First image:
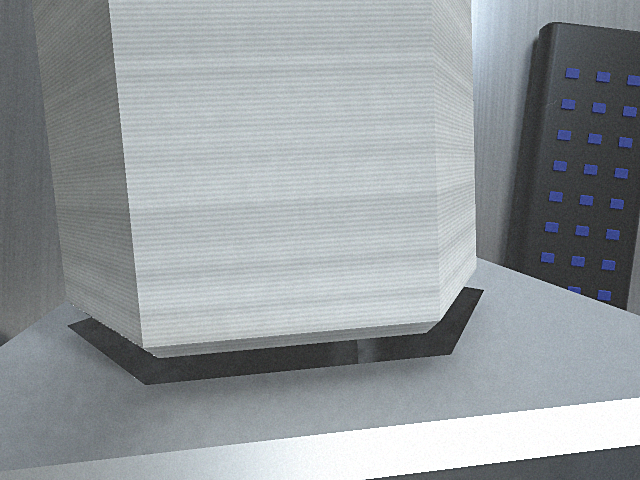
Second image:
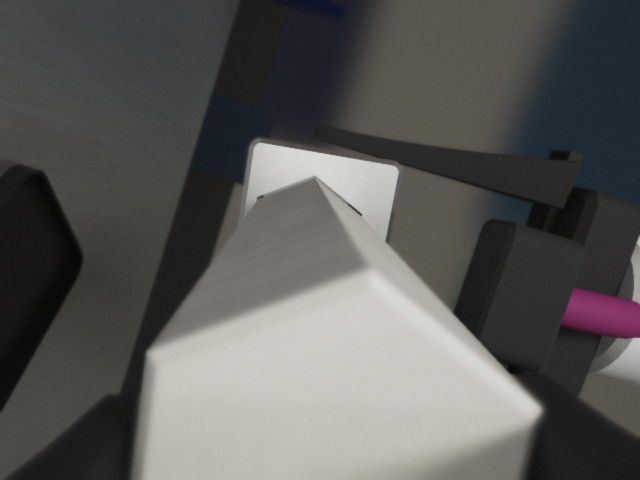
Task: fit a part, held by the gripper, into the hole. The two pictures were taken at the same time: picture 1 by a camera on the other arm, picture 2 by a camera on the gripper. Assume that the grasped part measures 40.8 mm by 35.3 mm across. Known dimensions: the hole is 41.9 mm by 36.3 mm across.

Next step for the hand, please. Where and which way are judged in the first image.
It's lined up and straight, so push it straight in.
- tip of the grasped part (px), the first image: [281, 295]
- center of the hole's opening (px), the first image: [285, 306]
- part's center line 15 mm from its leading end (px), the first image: [271, 143]
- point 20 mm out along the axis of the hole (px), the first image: [272, 102]
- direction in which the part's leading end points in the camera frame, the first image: [0.06, 0.99, 0.13]
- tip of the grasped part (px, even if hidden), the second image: [305, 236]
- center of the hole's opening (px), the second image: [305, 235]
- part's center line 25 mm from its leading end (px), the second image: [306, 250]
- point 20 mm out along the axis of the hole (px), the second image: [306, 245]
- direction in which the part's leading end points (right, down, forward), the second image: [-0.04, -0.17, 0.98]
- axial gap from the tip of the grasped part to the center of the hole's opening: 1 mm
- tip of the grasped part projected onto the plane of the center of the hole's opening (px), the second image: [304, 236]
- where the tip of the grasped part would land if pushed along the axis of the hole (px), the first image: [282, 307]

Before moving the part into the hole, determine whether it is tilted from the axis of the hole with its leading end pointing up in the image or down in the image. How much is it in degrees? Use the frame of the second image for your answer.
0 degrees
